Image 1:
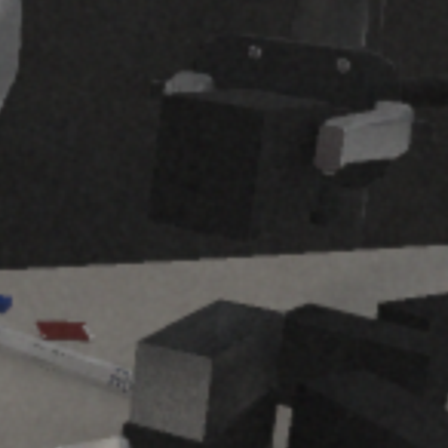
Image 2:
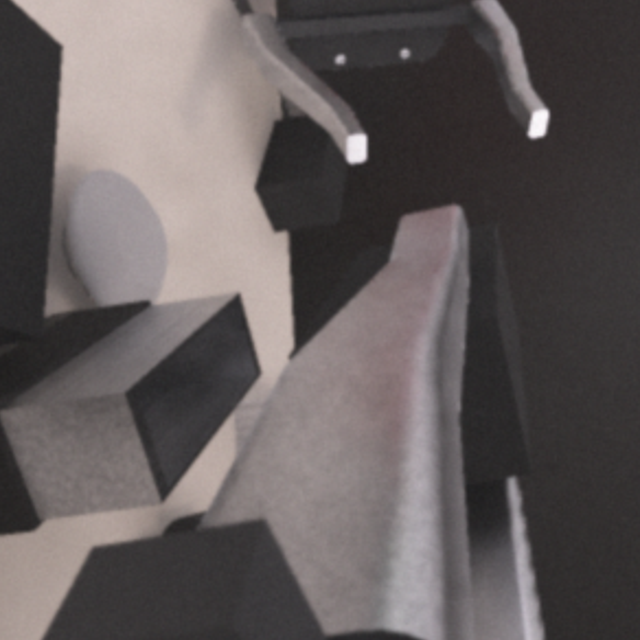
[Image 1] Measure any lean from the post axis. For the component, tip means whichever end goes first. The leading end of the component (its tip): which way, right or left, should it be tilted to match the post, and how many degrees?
Right, 3°
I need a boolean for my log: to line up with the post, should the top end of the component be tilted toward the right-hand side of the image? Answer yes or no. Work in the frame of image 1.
no
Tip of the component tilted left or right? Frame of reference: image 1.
Left
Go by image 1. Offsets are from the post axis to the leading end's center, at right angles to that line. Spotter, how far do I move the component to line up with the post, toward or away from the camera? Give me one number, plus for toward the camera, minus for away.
+2 mm
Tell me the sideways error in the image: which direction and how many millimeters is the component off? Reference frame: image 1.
Right, 3 mm
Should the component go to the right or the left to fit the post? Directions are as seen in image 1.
It should go to the left.
